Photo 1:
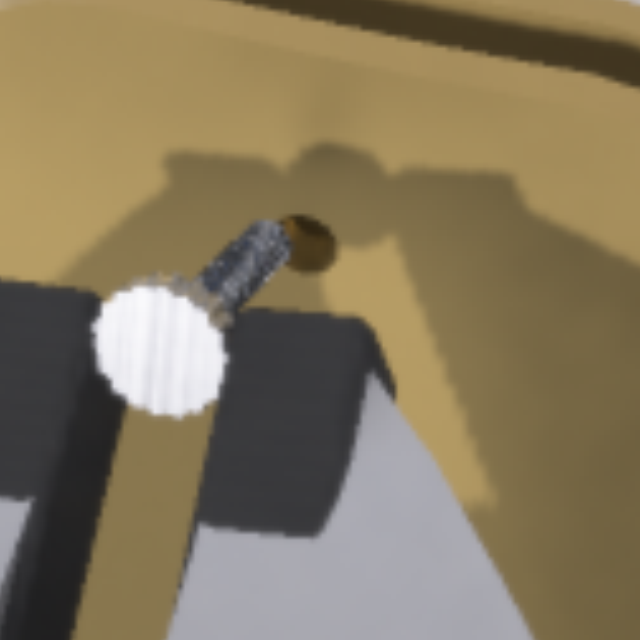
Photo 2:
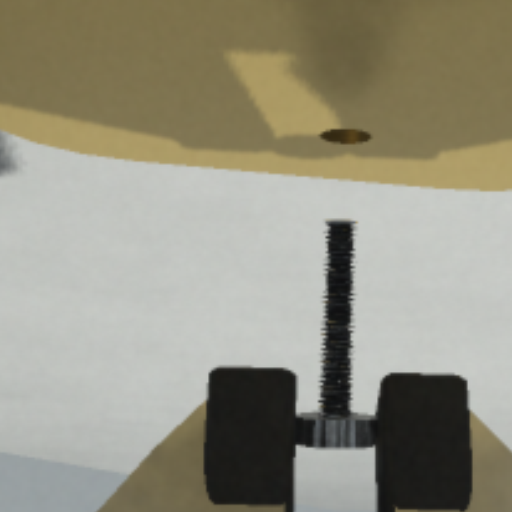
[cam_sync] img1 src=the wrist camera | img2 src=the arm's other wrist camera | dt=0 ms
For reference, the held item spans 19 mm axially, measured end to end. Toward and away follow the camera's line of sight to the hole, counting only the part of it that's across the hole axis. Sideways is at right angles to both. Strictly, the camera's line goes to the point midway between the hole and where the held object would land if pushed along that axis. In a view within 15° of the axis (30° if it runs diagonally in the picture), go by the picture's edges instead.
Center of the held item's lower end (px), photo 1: [268, 242]
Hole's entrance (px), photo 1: [304, 244]
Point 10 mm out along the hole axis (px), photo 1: [261, 331]
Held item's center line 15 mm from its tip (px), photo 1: [183, 328]
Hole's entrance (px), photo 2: [345, 136]
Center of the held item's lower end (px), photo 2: [341, 220]
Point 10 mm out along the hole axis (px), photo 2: [342, 253]
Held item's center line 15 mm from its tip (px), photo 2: [335, 399]
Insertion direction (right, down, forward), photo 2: [0.02, -0.95, 0.31]
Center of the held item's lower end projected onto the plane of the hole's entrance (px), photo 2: [343, 149]
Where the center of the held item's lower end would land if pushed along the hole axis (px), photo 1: [295, 191]
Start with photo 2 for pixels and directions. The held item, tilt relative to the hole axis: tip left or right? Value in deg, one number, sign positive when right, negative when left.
0
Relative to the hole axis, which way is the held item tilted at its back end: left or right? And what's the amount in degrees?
0°
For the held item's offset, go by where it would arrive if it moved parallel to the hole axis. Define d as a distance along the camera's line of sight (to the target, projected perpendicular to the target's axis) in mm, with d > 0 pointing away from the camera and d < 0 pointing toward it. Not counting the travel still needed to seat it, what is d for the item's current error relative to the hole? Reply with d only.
4
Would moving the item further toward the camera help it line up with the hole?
Yes
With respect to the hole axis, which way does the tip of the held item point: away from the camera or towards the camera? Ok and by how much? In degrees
Towards, 13°
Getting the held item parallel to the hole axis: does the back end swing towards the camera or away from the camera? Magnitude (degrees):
Towards, 13°
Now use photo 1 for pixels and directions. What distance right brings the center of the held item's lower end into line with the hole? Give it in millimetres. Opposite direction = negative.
2
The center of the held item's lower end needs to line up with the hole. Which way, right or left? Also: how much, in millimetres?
Right, 2 mm
